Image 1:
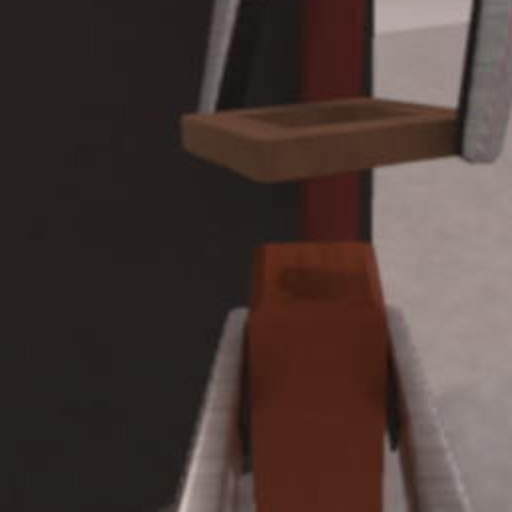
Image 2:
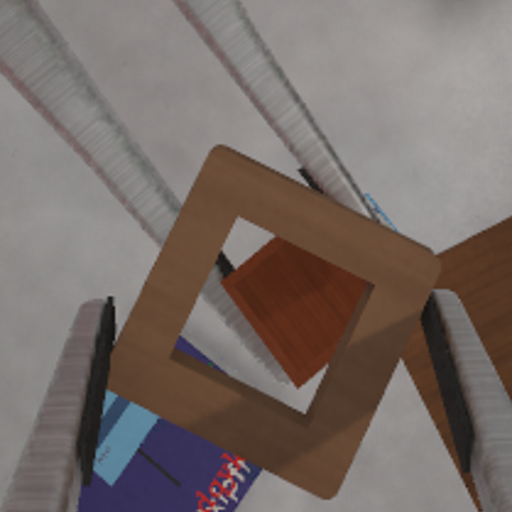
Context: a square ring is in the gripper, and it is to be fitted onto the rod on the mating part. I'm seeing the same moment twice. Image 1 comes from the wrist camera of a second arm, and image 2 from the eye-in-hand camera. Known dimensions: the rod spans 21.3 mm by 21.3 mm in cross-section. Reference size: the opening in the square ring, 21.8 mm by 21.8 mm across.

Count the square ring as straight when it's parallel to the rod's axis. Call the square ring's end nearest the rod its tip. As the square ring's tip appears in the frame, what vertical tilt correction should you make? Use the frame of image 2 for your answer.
Tip tilted down

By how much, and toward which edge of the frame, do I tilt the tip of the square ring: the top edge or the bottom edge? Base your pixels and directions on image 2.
9.4° toward the bottom edge

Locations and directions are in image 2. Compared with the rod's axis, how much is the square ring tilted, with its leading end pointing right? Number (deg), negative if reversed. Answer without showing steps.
-10.4

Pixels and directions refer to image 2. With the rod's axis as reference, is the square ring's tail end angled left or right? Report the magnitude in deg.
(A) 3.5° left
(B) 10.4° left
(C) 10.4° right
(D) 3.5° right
C

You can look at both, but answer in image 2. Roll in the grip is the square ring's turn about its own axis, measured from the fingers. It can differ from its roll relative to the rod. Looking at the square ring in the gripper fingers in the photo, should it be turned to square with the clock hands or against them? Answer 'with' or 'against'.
against

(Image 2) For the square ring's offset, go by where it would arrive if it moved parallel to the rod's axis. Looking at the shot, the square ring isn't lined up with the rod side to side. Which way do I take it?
Right

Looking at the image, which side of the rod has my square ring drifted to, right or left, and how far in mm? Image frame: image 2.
Left, 2.4 mm

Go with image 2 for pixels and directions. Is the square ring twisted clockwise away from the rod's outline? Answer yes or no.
No

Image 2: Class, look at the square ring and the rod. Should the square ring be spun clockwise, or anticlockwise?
clockwise
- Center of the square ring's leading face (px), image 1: [328, 149]
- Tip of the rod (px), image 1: [316, 269]
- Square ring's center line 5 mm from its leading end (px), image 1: [326, 117]
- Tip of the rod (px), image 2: [305, 295]
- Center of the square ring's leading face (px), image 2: [271, 310]
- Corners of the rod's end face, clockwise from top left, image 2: [233, 285], [312, 219], [378, 305], [297, 373]
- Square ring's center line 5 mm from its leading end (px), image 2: [272, 320]
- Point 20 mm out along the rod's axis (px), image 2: [289, 308]
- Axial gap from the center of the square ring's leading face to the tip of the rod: 21.8 mm
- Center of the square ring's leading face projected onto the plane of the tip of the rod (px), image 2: [291, 295]
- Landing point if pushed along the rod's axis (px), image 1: [328, 273]
